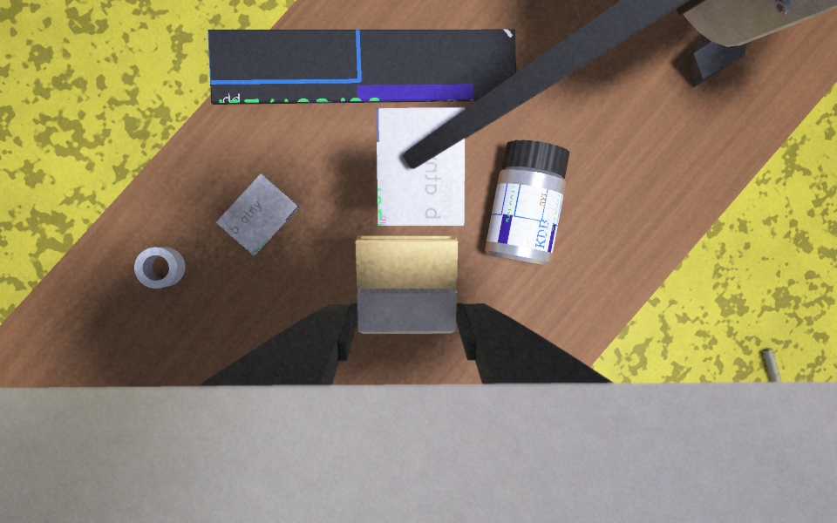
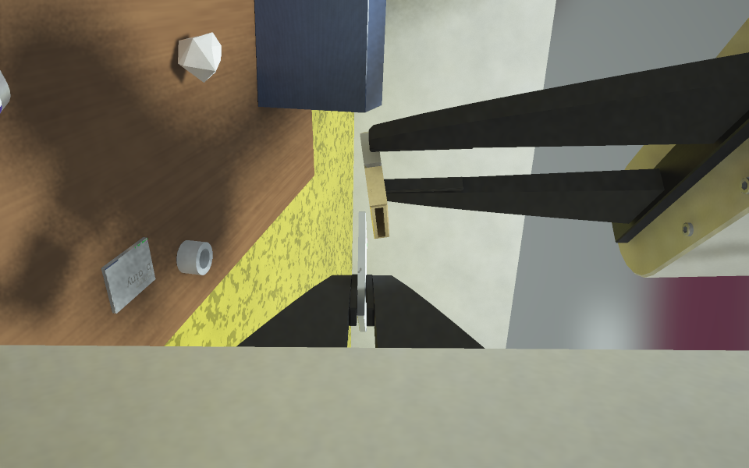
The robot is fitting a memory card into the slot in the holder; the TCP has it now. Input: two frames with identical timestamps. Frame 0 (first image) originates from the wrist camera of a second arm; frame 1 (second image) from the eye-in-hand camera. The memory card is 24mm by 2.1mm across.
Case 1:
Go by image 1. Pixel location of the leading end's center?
(421, 225)
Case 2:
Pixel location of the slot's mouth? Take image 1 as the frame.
(406, 237)
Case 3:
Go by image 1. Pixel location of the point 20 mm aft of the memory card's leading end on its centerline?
(420, 153)
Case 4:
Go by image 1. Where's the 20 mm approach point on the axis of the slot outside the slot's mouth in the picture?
(406, 163)
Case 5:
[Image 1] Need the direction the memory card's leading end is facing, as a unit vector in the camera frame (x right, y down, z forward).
[0.00, 0.98, 0.18]
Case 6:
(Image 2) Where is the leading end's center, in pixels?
(363, 226)
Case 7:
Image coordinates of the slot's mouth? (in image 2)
(380, 223)
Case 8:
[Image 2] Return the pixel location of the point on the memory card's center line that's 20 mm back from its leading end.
(362, 286)
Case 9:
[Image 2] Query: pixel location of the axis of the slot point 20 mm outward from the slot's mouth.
(388, 280)
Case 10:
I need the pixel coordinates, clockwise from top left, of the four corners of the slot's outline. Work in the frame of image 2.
(374, 208), (383, 207), (385, 236), (378, 237)
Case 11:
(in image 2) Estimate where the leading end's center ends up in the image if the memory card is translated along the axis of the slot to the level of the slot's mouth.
(362, 220)
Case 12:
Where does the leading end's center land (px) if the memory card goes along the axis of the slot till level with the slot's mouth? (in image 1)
(421, 232)
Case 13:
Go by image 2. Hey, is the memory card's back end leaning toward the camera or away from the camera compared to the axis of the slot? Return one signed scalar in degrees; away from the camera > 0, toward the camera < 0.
0
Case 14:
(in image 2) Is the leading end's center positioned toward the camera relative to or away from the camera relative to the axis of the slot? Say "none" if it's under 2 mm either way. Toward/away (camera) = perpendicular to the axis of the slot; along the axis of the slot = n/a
Toward
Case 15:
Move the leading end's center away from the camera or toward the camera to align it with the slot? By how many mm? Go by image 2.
4.0 mm away
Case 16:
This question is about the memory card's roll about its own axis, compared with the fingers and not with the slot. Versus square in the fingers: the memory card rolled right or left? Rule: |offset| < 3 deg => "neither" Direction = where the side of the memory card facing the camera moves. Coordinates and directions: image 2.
neither
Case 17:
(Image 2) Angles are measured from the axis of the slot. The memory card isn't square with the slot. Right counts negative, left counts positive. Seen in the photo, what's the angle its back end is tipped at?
7°
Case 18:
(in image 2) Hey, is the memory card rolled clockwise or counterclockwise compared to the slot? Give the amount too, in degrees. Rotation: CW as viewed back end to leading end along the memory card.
3 deg clockwise
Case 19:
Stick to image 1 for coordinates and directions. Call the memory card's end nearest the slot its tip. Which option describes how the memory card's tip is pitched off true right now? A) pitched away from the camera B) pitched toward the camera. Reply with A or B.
B
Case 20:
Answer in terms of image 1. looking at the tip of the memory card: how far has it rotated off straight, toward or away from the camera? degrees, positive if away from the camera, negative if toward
-7°
